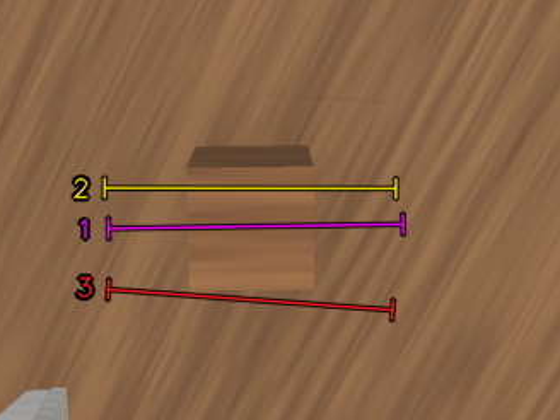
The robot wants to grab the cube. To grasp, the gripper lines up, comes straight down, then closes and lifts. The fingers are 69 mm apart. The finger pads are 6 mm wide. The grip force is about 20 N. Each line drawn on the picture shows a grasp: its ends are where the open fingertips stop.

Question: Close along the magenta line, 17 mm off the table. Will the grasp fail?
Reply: No.
